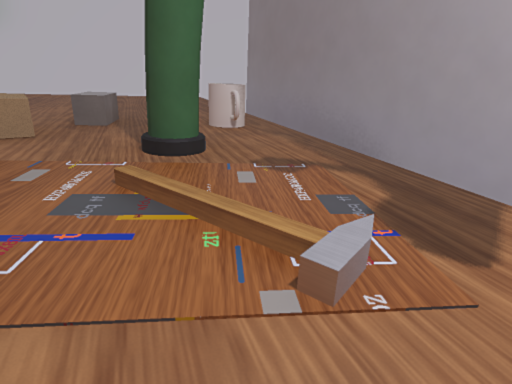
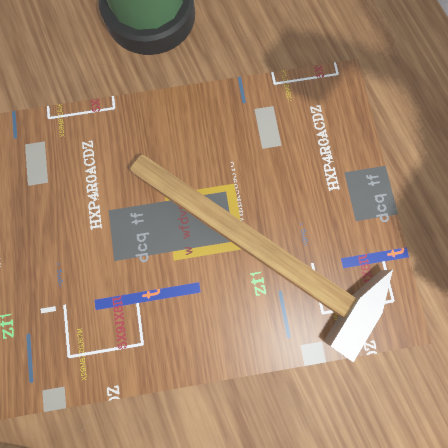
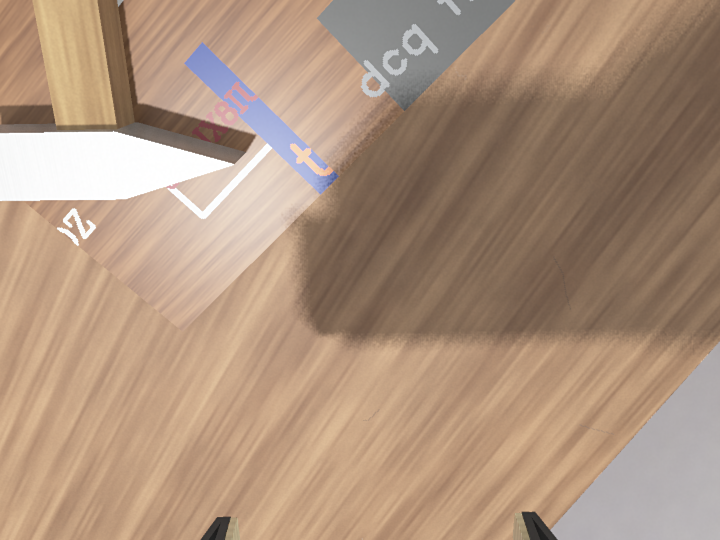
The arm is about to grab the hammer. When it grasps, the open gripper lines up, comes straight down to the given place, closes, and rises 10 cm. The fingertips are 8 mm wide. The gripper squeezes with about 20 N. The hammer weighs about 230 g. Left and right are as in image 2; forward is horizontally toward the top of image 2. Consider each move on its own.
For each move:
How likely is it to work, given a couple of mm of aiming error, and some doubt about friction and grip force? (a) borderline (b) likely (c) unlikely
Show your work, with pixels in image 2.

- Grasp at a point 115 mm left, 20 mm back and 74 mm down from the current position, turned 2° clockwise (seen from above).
Open fingertips: [332, 342] and [375, 273]
Their height above the table: 10 mm
Way in: a finger hits the hammer at [332, 343].
Answer: c

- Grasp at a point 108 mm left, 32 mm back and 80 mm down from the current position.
Open fingertips: [340, 355] and [380, 286]
Their height above the table: 4 mm
Way in: a finger hits the hammer at [388, 284].
Answer: c

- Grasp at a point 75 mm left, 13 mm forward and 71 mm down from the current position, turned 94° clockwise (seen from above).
Open fingertips: [368, 241] and [436, 291]
Their height above the table: 14 mm
Way in: clear.
Between the pads: nothing. They close 6 mm to the side of it.
Answer: c

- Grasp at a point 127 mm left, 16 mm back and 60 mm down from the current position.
Open fingertips: [324, 340] and [368, 267]
Their height above the table: 25 mm
Way in: clear.
Between the pads: nothing. They close 10 mm short of it.
Answer: c
